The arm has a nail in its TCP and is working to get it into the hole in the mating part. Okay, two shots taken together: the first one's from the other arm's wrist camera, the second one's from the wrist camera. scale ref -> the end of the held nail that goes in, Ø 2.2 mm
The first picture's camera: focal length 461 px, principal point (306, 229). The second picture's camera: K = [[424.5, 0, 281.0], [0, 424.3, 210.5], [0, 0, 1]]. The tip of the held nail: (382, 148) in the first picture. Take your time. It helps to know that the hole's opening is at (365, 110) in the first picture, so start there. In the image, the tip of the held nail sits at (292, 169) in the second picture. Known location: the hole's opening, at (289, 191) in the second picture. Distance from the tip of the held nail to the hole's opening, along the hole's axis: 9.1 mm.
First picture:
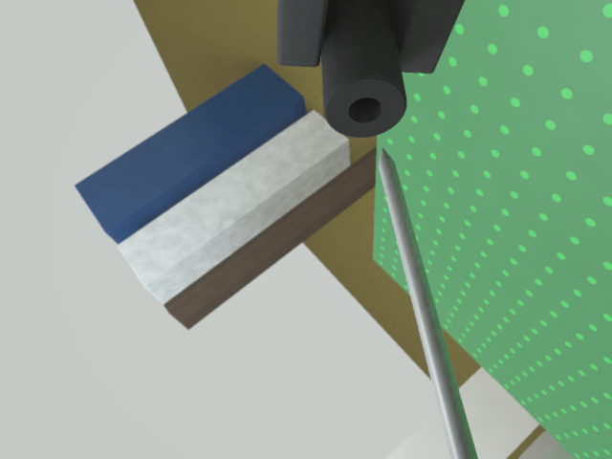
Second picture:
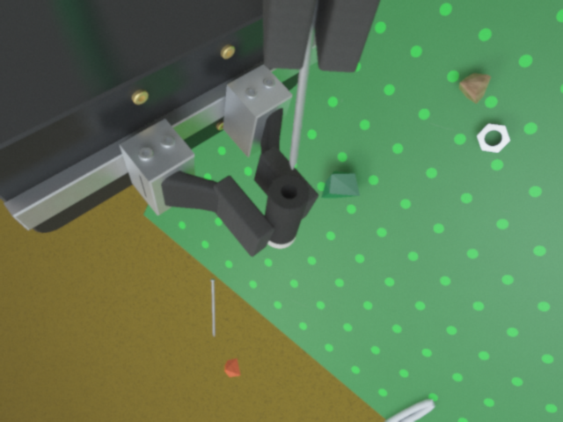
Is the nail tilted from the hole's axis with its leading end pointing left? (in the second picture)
No

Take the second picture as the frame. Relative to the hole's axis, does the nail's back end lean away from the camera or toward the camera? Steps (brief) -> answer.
If it were straight, the nail would be seen about 33° from end-on
It's seen about 40° from end-on
Its back end leans 40 - 33 = 7° away from the camera, so its leading end points toward the camera
So: Away

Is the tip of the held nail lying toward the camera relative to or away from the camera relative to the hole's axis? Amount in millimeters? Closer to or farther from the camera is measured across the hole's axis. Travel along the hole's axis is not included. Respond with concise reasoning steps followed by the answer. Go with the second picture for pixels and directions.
The second picture: leading end at (292, 169), hole at (289, 191)
The first picture: leading end at (382, 148), hole at (365, 110)
Let g be the gap along the axis, d the offset away from the second picture's camera, and s the offset to the right in the second picture
s ≈ -0.6 mm
In the second picture it looks 6.4 mm out along the axis: 0.51 g + 0.86 d = 6.4
In the first picture it looks 5.4 mm out along the axis: 0.69 g - 0.26 d + 0.67 s = 5.4
Solving: g = 9.2 mm, d = 2.0 mm
So: 2.0 mm away

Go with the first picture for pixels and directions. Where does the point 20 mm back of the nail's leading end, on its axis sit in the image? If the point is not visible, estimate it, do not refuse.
(414, 268)

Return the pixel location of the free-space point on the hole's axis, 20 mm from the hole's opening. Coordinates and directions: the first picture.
(378, 221)

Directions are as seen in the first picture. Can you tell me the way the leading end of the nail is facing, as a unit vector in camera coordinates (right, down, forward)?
[-0.07, -0.77, 0.63]

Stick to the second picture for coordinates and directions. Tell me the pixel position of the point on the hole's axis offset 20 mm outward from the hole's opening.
(298, 153)

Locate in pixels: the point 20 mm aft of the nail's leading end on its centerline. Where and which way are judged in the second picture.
(298, 116)

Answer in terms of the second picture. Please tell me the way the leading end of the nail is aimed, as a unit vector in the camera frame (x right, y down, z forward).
[-0.06, 0.56, 0.82]

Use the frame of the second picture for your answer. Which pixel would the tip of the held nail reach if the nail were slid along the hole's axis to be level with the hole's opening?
(288, 185)

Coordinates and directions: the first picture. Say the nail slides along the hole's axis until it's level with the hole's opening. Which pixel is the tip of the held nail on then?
(376, 102)

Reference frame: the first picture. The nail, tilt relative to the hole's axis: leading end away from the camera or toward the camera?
Away
